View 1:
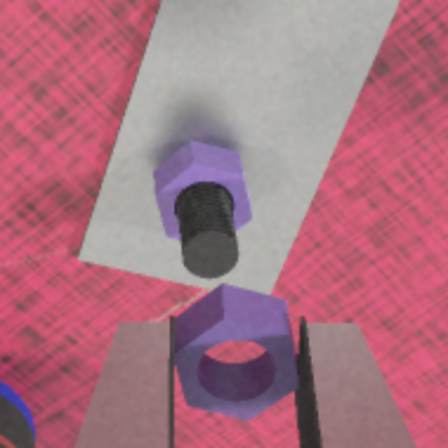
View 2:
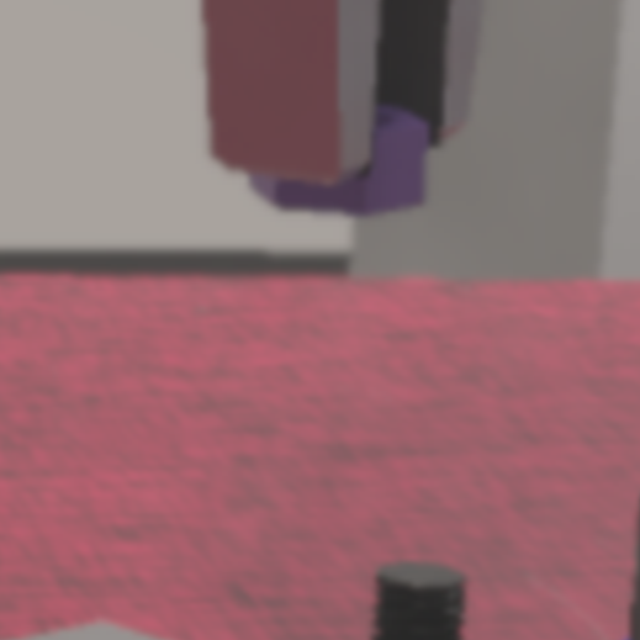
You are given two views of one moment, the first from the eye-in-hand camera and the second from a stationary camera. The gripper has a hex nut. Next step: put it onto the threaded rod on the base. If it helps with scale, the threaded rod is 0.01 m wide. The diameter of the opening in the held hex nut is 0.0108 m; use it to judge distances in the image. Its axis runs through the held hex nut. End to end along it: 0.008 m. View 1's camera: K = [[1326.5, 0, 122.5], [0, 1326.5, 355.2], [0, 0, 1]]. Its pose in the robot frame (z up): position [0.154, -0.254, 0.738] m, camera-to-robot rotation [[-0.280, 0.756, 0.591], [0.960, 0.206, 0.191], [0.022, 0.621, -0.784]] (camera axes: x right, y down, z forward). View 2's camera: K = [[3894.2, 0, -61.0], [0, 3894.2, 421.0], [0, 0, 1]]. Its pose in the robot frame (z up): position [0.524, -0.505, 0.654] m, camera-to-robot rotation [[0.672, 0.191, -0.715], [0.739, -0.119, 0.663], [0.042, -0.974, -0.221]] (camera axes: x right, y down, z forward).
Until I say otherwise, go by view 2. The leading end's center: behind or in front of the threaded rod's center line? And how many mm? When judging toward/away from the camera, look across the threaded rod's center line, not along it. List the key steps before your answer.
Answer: View 2: leading end at (336, 198), threaded rod at (421, 572)
View 1: leading end at (234, 333), threaded rod at (210, 256)
Let g be the gap along the axis, d the offset away from view 2's camera, and s the offset to the right in view 2
s ≈ -11.5 mm
In view 2 it looks 38.0 mm out along the axis: 0.97 g + 0.25 d = 38.0
In view 1 it looks 1.9 mm across the axis (right is positive): 0.96 d + 0.27 s = 1.9
Solving: g = 37.8 mm, d = 5.2 mm
Answer: Behind, 5.2 mm
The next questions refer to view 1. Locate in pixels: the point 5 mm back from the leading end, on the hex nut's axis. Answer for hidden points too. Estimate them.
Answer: (235, 355)
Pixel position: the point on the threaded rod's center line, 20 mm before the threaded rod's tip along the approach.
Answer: (220, 327)
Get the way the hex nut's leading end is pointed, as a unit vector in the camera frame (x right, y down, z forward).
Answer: [0.03, -0.62, 0.78]
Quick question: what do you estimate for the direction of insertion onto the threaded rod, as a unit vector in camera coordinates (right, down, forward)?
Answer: [-0.02, -0.62, 0.78]
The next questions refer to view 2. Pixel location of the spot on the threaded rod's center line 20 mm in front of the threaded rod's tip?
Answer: (435, 385)
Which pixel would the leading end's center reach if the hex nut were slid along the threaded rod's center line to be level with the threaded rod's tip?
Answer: (313, 552)
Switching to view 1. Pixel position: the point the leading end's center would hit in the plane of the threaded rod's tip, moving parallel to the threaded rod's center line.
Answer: (214, 193)
